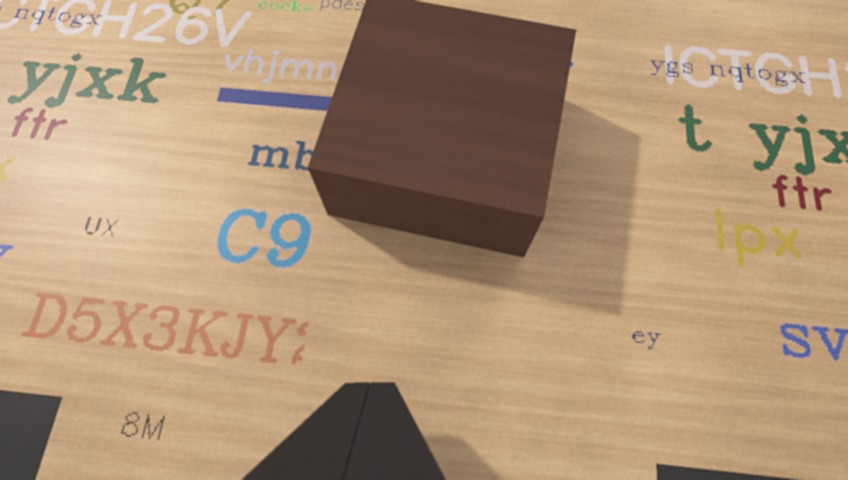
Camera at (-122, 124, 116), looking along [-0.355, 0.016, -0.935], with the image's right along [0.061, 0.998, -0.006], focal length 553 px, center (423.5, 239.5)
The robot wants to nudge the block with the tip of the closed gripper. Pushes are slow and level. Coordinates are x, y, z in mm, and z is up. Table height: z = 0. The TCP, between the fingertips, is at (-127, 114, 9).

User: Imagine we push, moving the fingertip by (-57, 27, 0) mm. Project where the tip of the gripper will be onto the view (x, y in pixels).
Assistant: (486, 140)

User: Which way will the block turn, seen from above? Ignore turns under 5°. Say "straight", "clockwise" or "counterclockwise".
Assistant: counterclockwise
